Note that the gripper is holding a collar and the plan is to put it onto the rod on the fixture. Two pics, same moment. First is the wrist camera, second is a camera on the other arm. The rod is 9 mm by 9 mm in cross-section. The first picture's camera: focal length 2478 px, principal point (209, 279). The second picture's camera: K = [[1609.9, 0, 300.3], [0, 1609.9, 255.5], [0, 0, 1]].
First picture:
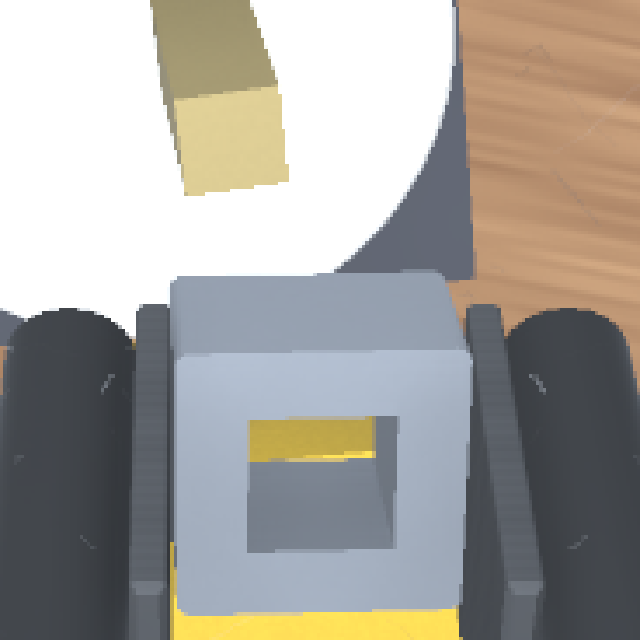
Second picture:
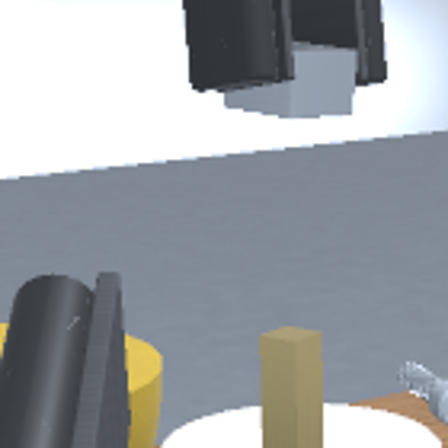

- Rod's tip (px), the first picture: (232, 142)
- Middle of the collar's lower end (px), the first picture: (305, 397)
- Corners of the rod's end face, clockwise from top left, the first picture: (173, 100), (279, 85), (289, 182), (185, 197)
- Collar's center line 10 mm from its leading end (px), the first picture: (318, 465)
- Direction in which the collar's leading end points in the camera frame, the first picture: [-0.05, -0.39, 0.92]
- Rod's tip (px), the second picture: (290, 333)
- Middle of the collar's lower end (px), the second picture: (287, 111)
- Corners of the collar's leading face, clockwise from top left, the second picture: (220, 107), (285, 103), (354, 115), (290, 119)
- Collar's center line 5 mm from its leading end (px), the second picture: (289, 85)
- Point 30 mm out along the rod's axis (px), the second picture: (288, 186)
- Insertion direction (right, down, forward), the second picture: [0.02, 0.98, 0.21]
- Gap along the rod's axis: 0.0449 m
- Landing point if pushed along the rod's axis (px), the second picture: (291, 333)
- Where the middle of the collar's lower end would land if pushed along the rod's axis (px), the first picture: (232, 140)

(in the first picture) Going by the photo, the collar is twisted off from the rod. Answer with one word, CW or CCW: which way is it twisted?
CW

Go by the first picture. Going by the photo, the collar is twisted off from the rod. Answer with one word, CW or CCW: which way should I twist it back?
CCW

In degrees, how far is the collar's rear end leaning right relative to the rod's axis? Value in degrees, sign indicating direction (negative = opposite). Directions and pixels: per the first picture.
-2.4

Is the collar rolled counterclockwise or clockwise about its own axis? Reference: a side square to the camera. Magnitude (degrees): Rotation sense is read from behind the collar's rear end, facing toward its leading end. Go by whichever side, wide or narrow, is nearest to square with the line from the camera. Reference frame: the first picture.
10.2 degrees clockwise
